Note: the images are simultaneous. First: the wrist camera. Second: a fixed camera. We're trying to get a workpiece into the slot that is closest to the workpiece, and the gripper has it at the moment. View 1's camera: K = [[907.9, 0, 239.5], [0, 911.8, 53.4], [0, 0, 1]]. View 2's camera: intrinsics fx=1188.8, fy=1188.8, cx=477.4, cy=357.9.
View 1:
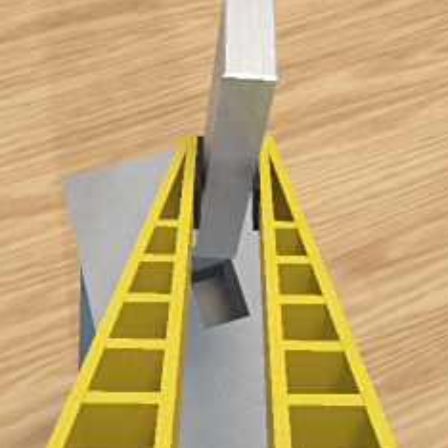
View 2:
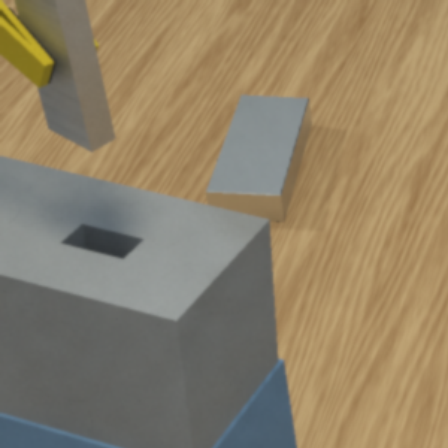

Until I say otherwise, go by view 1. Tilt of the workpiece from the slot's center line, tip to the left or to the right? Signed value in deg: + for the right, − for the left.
-5

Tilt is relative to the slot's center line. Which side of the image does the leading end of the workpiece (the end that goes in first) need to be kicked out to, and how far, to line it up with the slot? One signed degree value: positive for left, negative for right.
-5°

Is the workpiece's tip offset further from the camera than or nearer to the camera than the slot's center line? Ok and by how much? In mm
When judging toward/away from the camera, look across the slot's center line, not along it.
nearer, 0.6 mm

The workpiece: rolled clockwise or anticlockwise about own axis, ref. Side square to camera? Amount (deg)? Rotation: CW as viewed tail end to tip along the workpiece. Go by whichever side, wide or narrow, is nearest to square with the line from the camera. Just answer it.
anticlockwise, 8°

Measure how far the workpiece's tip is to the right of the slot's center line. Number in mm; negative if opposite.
0.3

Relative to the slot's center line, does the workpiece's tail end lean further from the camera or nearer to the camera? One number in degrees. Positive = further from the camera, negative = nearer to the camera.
1

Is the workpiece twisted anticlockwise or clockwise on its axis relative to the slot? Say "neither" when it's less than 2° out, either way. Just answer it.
clockwise

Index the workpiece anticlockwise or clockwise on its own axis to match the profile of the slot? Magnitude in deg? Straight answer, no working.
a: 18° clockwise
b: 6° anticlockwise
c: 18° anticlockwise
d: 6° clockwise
c
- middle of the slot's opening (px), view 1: (214, 282)
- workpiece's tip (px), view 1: (215, 219)
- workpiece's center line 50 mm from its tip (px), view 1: (245, 57)
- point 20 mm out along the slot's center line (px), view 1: (214, 242)
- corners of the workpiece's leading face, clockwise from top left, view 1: (197, 181), (235, 183), (235, 259), (194, 257)
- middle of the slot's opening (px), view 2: (102, 241)
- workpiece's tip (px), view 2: (82, 135)
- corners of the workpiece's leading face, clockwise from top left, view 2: (48, 130), (72, 117), (116, 139), (91, 153)
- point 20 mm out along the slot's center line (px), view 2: (91, 174)
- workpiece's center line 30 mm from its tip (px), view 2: (55, 24)
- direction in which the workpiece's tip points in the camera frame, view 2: [-0.02, 0.72, 0.69]
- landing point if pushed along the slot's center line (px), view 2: (100, 240)
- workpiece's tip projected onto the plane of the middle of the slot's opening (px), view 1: (215, 285)
